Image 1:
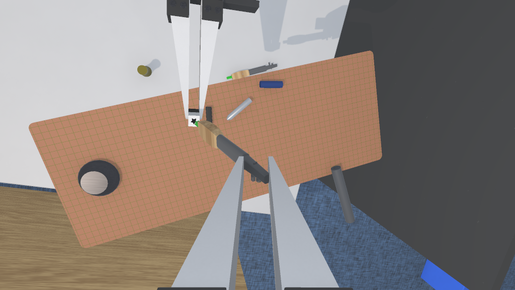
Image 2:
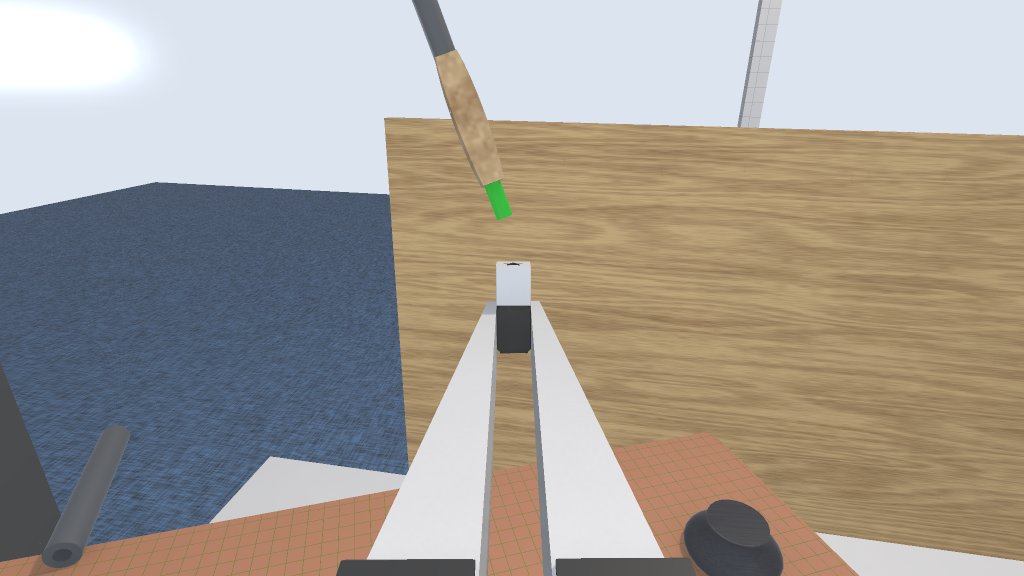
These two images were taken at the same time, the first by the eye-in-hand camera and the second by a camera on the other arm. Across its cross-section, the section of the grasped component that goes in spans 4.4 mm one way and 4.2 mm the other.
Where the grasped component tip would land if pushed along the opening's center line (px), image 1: (196, 118)
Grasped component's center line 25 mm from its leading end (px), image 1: (210, 133)
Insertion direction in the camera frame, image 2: [0.01, 0.98, 0.19]
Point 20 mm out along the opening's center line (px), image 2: (512, 188)
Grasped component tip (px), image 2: (505, 217)
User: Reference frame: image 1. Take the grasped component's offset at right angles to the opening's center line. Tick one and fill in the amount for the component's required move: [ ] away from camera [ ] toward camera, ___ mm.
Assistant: Away from camera, 2.3 mm
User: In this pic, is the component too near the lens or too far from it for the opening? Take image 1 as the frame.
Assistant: Too near
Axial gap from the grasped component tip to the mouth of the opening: 12.6 mm
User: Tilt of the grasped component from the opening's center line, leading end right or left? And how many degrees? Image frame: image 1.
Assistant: Left, 20°
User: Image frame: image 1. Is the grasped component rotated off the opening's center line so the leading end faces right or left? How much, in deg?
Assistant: Left, 20°
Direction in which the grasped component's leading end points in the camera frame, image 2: [0.35, 0.92, 0.18]
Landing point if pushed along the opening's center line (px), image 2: (505, 265)
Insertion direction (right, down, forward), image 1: [-0.24, -0.38, 0.90]
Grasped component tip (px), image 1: (196, 122)
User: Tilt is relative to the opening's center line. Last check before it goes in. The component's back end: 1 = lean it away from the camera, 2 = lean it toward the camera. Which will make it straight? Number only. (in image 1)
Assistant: 2
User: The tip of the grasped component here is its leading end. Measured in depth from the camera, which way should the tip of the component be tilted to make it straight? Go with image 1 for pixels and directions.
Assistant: Away from the camera
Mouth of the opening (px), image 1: (193, 121)
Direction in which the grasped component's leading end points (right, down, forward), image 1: [-0.55, -0.36, 0.75]
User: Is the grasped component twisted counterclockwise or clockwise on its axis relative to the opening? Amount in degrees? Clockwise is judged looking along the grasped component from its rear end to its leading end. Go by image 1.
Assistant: Can't tell exactly from this view: probably between 6° clockwise and 40° counterclockwise. A closer look or another angle would help.
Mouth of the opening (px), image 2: (513, 264)
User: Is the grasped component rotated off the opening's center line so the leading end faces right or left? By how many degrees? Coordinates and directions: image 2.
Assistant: Right, 20°
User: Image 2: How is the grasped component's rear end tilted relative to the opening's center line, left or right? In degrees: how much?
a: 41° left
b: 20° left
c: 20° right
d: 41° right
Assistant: b
